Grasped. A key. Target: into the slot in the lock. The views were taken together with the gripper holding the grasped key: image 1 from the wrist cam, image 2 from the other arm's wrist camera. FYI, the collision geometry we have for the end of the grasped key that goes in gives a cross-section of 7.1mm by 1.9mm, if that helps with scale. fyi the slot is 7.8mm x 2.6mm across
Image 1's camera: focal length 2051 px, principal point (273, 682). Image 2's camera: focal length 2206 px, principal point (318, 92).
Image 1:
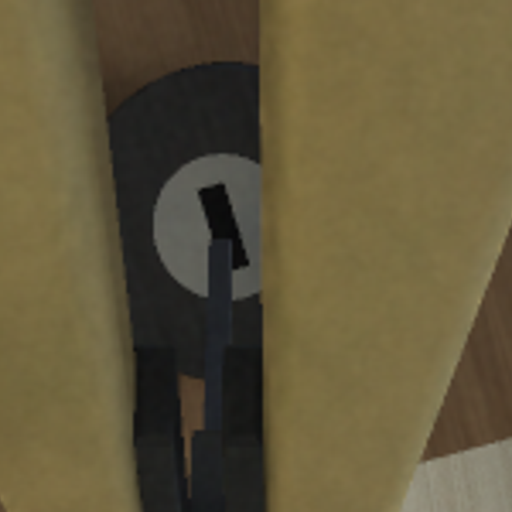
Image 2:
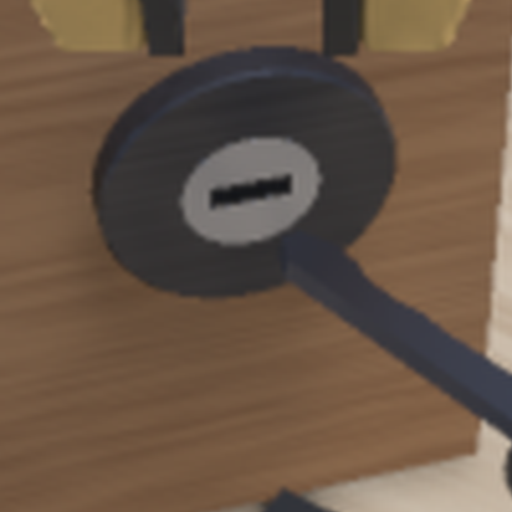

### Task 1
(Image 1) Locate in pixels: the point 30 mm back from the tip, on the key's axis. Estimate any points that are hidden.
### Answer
(215, 490)
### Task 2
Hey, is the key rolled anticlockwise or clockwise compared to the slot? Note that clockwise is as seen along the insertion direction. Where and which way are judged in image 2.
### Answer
Clockwise
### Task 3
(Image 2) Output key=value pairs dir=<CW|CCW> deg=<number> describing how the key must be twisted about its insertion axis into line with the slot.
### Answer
dir=CCW deg=20.0
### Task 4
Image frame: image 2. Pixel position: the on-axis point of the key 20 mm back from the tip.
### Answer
(457, 361)
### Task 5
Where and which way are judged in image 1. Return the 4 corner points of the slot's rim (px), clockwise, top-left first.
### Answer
(196, 190), (223, 181), (250, 265), (223, 273)
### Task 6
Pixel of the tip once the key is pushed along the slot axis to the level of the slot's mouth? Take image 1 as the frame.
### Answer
(237, 239)
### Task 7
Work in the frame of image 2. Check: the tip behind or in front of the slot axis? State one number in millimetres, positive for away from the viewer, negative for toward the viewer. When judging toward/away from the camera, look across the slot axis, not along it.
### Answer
-0.6
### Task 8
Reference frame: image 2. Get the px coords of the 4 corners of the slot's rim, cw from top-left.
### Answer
(209, 188), (292, 173), (291, 193), (210, 209)
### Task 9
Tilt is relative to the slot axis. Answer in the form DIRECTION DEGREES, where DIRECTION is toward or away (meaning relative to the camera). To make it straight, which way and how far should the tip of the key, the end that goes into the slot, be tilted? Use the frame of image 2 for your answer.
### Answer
away 9.6
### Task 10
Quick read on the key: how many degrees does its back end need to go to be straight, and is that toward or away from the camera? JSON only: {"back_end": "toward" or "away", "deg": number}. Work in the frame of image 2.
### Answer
{"back_end": "toward", "deg": 9.6}
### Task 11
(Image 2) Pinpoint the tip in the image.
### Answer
(288, 242)
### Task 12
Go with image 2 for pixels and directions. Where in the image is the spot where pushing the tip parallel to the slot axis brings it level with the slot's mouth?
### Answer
(265, 181)
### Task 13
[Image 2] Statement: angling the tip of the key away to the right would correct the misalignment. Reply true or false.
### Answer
true
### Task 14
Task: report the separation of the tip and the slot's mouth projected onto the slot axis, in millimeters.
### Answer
8.1 mm
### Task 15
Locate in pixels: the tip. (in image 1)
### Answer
(221, 251)
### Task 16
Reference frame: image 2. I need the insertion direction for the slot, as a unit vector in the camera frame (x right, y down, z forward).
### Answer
[-0.27, -0.64, 0.72]
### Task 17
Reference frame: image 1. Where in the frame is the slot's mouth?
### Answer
(223, 227)
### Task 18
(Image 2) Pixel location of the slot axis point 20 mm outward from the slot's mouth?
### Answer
(310, 347)
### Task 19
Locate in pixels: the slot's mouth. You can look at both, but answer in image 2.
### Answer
(251, 191)
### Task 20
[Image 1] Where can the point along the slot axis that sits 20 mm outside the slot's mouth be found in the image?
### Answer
(180, 258)
